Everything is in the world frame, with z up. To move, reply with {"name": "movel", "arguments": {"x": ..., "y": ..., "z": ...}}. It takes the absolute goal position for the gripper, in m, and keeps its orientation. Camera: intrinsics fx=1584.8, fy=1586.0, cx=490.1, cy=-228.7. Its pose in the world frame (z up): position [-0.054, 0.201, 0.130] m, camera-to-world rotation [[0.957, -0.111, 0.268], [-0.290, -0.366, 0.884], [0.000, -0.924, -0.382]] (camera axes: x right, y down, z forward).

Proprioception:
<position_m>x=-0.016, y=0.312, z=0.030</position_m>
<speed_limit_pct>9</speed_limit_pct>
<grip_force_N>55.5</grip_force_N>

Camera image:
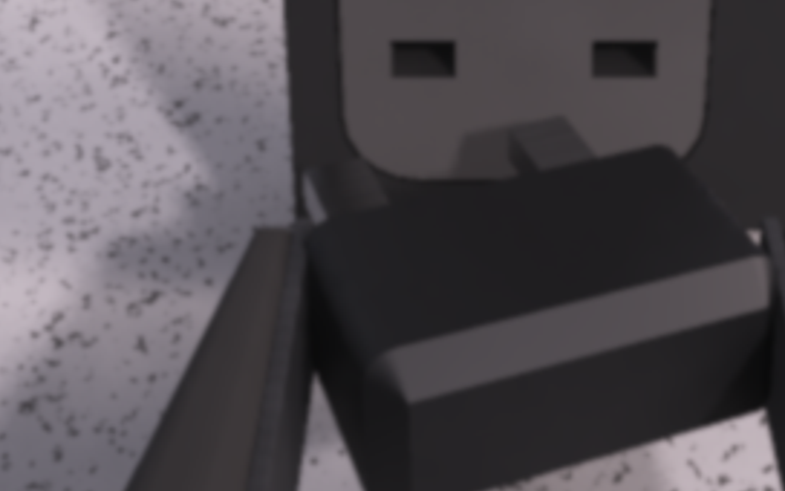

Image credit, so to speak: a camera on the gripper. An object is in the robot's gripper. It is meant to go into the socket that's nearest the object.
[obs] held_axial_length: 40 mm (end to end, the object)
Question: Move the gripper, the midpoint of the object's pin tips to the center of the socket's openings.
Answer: {"name": "movel", "arguments": {"x": -0.004, "y": 0.320, "z": 0.035}}

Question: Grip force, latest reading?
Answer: 55.5 N
